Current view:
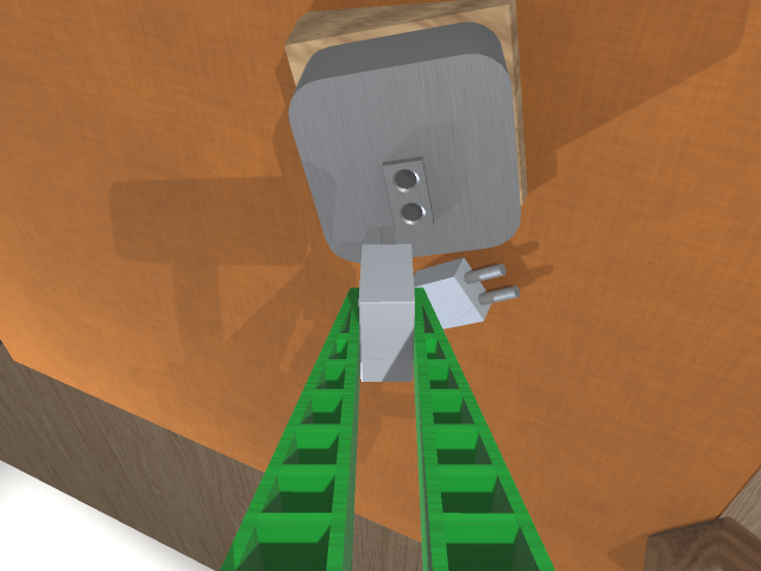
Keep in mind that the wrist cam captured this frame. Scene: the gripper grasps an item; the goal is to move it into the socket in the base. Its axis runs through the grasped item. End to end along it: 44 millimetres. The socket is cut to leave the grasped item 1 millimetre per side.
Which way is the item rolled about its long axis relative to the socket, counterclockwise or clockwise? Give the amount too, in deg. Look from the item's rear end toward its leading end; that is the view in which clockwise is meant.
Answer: 11 deg clockwise
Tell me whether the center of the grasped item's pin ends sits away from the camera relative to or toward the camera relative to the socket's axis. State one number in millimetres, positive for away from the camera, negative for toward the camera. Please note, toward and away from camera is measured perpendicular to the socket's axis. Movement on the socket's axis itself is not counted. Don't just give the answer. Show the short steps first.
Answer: Leading end at x=386, y=249, socket at x=409, y=197
Gap along the axis ≈ 14.7 mm
Pushed straight in, it lands at x=389, y=221
Its miss has a component of 25.8 px away from the camera
Scale that way ≈ 2.69 px/mm
Offset = 25.8 / 2.69 = 9.6 mm
So: +9.6
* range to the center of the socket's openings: 19.4 cm
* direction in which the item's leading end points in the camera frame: [0.01, -0.55, 0.83]
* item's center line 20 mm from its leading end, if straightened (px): x=382, y=293
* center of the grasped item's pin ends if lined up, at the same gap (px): x=407, y=224
